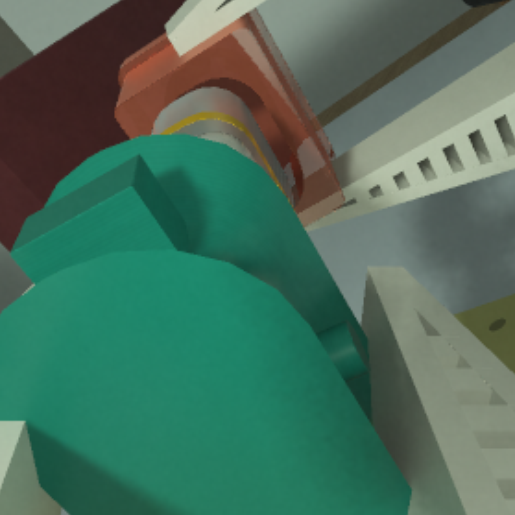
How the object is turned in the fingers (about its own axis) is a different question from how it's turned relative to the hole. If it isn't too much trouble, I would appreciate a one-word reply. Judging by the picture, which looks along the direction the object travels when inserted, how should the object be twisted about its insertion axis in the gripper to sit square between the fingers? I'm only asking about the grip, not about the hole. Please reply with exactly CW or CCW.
CW
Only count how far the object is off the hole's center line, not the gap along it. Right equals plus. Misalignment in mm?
-2 mm
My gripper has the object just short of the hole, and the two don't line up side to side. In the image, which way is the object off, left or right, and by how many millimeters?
Left, 2 mm
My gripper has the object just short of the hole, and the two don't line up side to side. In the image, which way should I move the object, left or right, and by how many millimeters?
Right, 2 mm
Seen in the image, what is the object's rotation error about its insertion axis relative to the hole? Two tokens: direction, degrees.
clockwise 2
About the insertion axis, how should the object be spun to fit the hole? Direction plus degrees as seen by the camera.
CCW 2°
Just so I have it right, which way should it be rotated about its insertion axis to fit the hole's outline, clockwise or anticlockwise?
Anticlockwise
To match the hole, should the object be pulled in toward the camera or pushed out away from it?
Pushed out
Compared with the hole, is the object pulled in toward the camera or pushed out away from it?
Pulled in
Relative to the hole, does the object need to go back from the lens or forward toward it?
Back from the lens, 3 mm.
